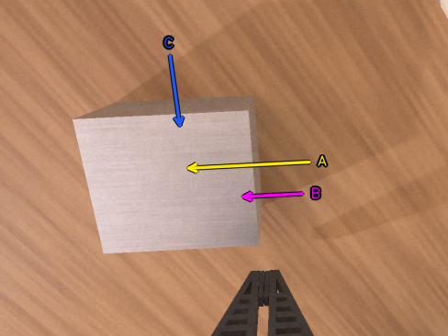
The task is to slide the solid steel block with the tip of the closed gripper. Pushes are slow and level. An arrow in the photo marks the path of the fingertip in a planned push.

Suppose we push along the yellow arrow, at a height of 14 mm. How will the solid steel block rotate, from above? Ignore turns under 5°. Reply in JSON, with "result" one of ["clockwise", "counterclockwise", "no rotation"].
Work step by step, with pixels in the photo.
The push goes from (309, 162) to (188, 168).
In the photo, it goes mostly left.
The center of mass is at (183, 169).
The push's line passes through the center of mass.
Pushing left, through the center of mass, slides it with almost no turn.
Answer: {"result": "no rotation"}
